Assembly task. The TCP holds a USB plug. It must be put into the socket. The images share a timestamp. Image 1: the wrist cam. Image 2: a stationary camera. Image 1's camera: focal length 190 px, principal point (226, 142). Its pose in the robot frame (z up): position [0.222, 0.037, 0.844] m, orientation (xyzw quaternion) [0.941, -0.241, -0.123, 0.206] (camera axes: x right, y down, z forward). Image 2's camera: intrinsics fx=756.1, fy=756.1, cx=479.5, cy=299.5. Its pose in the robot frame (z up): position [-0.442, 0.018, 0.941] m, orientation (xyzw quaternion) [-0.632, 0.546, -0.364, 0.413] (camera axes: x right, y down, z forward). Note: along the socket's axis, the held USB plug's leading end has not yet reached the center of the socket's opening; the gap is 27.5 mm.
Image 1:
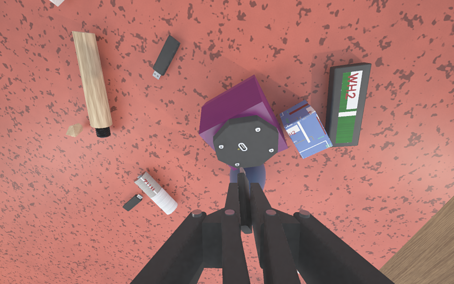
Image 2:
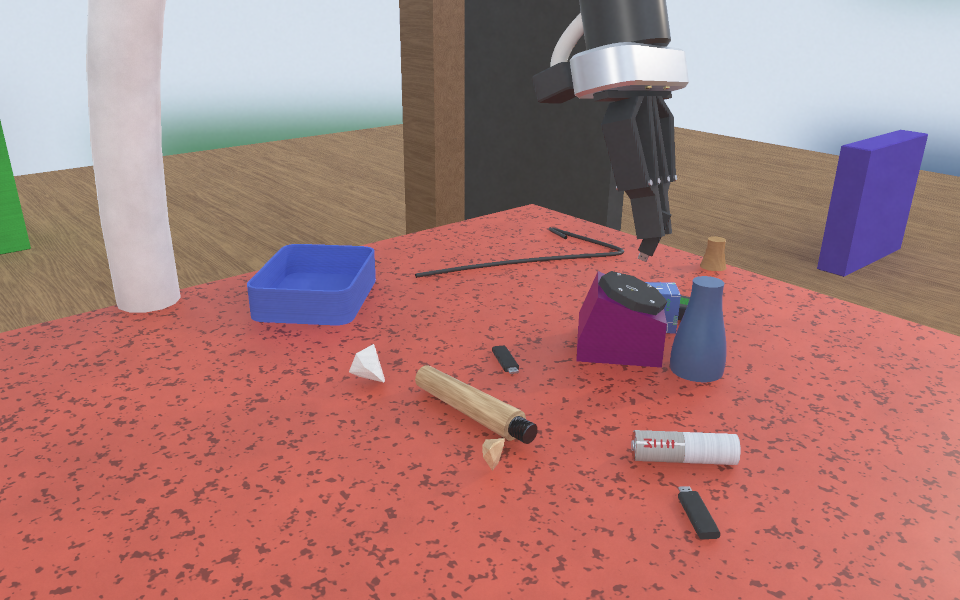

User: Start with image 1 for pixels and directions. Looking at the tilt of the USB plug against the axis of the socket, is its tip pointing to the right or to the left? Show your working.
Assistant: Tip at (242, 170)
30 mm back along its center line: (244, 205)
If it were straight, that would be at (247, 205)
The difference has a component of 2.5 px to the left
At about 1.5 px/mm, that's 2.5 / 1.5 = 1.7 mm
Its rear end leans asin(1.7 / 30) = 3° that way, so its tip points to the right
So: right
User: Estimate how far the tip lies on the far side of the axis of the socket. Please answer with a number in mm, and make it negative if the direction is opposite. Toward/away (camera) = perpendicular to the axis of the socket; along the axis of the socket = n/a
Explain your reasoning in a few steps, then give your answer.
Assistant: Image 1: tip at (242, 170), socket at (242, 147)
Image 2: tip at (641, 260), socket at (631, 288)
Let g be the gap along the axis, d the offset away from image 1's camera, and s the offset to the right in image 1
s ≈ -2.7 mm
In image 1 it looks 17.8 mm out along the axis: 0.71 g + 0.71 d + 0.01 s = 17.8
In image 2 it looks 25.2 mm out along the axis: 0.94 g - 0.06 d + 0.32 s = 25.2
Solving: g = 27.6 mm, d = -2.5 mm
So: -2.5
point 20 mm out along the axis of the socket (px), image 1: (245, 164)
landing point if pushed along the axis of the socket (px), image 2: (628, 287)
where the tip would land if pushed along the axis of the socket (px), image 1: (239, 145)
